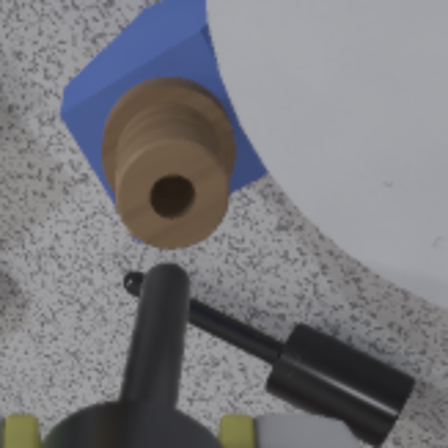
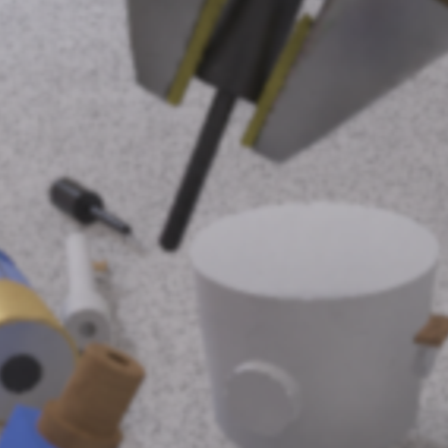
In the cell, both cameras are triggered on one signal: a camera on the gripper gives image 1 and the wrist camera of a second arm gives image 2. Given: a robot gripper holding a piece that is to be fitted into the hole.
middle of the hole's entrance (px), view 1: [172, 197]
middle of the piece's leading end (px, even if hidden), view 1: [168, 276]
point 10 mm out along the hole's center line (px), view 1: [176, 229]
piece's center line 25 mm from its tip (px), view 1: [145, 415]
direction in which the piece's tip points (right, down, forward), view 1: [0.10, -0.57, 0.81]
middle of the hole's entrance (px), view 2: [117, 358]
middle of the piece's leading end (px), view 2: [166, 252]
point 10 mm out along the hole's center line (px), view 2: [139, 317]
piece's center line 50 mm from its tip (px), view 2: [258, 13]
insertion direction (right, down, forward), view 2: [-0.49, 0.85, 0.19]
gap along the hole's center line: 24 mm
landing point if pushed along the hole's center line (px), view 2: [112, 354]
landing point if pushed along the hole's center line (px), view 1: [161, 189]

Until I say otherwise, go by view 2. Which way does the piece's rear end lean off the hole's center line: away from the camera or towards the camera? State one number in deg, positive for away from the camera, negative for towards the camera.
-1

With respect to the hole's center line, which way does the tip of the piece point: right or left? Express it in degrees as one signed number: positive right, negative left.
6

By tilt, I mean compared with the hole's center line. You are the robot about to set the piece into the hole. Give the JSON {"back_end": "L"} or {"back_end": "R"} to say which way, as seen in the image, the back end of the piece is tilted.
{"back_end": "L"}

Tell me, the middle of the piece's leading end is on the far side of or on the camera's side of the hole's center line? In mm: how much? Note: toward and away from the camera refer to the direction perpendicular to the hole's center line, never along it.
far side, 1 mm

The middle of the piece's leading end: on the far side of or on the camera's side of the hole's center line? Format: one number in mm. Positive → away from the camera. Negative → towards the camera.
1

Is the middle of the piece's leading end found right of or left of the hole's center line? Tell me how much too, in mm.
left, 1 mm

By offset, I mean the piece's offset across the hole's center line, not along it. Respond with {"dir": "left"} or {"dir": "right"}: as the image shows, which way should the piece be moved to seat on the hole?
{"dir": "right"}

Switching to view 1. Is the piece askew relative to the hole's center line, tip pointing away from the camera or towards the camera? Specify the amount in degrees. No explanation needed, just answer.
towards, 1°

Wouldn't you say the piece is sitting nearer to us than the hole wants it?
Yes

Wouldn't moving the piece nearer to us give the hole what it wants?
No
